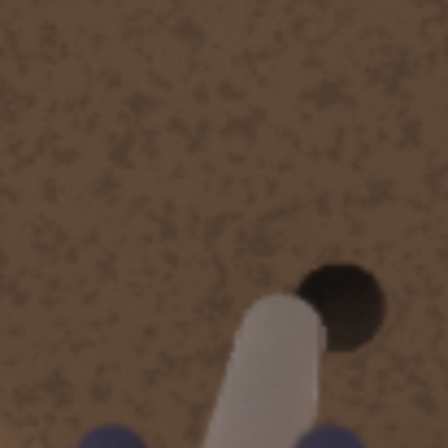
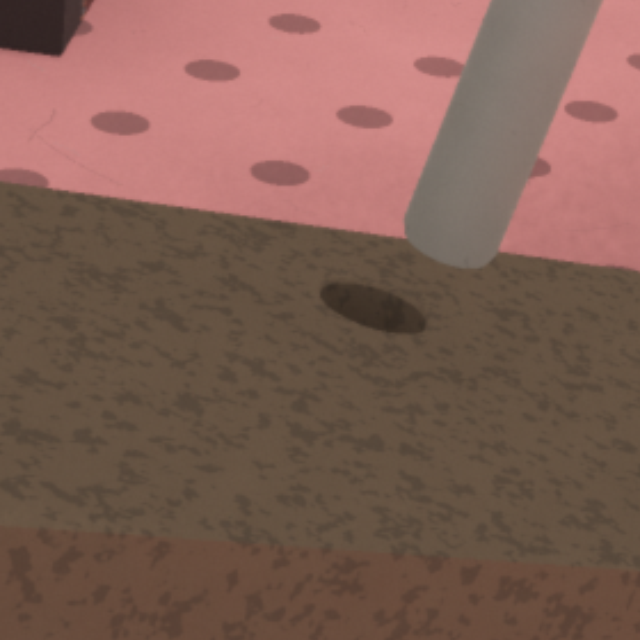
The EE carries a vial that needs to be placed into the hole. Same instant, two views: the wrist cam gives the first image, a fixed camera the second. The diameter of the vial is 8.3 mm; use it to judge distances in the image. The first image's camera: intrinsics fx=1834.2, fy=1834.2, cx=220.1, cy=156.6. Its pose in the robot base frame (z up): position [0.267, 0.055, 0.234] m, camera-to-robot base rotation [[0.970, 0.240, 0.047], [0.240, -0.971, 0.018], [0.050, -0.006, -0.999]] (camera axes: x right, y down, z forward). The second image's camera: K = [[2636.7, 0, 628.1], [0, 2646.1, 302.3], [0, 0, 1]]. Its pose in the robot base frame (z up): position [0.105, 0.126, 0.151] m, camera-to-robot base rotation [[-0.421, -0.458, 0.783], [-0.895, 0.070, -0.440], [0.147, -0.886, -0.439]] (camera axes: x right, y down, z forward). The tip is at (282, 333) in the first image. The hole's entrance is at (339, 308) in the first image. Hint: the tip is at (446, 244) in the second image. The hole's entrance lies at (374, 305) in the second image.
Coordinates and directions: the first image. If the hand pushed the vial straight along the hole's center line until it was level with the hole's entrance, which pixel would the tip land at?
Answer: (279, 307)
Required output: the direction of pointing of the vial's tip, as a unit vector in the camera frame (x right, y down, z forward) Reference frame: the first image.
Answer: [0.09, -0.18, 0.98]
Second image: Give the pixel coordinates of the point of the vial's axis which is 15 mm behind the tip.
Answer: (511, 87)
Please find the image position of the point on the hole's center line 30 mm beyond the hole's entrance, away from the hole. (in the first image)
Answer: (361, 404)
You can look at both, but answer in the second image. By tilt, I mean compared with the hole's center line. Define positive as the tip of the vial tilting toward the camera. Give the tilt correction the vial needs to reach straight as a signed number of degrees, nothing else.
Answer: 4
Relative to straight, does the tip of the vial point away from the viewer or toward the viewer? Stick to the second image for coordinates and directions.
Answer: away
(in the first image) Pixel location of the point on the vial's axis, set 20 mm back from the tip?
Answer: (268, 397)
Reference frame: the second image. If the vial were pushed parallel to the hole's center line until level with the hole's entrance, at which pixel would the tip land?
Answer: (414, 340)
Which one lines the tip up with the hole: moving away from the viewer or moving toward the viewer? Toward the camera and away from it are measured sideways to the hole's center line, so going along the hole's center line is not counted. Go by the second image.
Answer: Away
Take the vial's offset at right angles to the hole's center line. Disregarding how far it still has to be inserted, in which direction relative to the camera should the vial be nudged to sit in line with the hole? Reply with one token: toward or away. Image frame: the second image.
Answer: away
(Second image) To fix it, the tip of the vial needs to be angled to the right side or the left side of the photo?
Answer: It needs to be angled to the right side.
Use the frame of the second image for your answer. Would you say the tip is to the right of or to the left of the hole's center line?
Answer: Right
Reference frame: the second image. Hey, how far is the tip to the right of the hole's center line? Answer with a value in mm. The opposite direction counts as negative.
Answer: 4
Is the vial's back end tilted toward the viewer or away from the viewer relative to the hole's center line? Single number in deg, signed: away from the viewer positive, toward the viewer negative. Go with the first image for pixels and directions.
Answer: -1
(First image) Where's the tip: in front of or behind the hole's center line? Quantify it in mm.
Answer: 1 mm in front
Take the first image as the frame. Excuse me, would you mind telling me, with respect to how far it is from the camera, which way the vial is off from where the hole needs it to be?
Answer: Too near the camera
